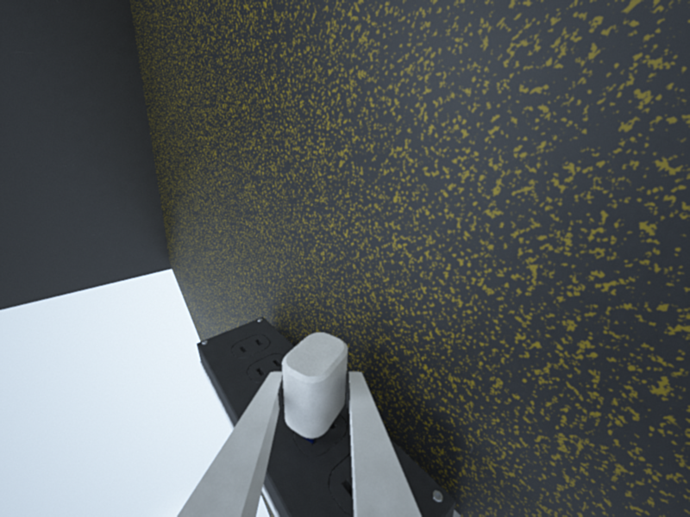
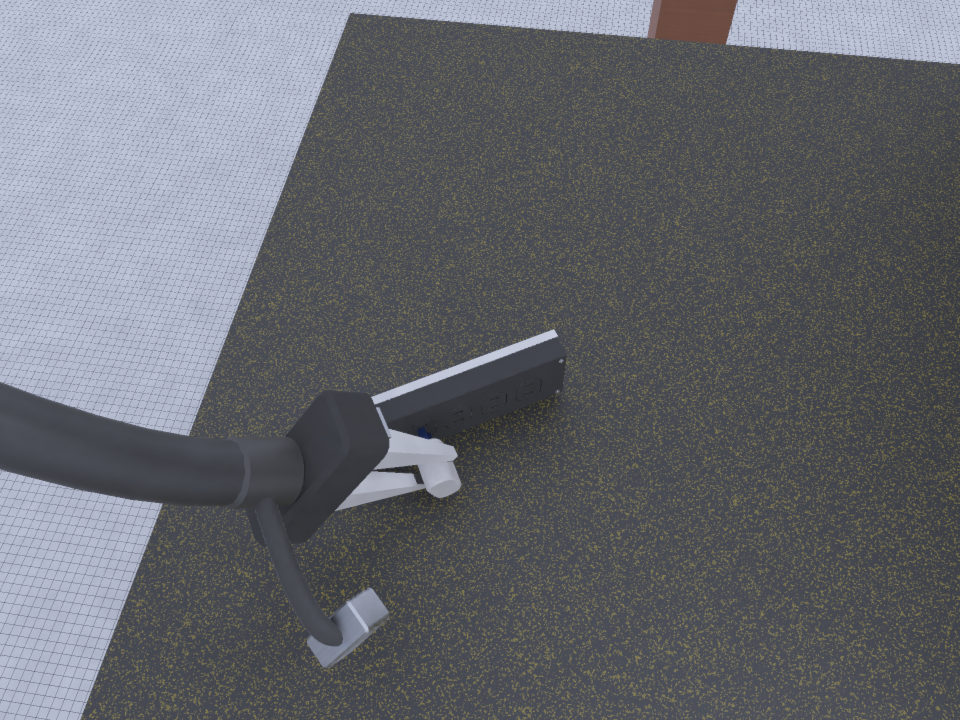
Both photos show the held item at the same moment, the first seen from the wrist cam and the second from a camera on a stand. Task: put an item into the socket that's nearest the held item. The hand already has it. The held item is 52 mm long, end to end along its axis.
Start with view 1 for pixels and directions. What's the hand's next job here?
Swing the item's back end 3.2° left and 2.2° to the far side, pivoting on its leading end. Twist it 19.3° clockwise, as seen from its back end. Shift the item 3 mm right and 1 mm to the far side. Then push it straight in.
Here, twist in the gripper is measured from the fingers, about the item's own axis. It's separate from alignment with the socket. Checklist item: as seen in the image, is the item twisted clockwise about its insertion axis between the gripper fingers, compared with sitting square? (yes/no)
Yes
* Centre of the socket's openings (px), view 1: (320, 429)
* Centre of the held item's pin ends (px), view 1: (315, 429)
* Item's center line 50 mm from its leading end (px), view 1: (316, 355)
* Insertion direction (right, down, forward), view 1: [0.03, 0.94, 0.35]
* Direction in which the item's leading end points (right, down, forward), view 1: [-0.03, 0.93, 0.38]
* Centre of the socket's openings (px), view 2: (422, 430)
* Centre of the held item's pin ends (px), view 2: (423, 431)
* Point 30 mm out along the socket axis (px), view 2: (436, 462)
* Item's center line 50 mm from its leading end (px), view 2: (444, 486)
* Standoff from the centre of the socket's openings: 2 mm
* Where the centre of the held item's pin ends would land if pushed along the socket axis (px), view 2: (422, 429)
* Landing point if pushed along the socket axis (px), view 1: (316, 432)
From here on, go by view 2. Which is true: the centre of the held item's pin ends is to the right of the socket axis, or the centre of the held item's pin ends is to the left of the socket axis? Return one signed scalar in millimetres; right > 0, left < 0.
+1
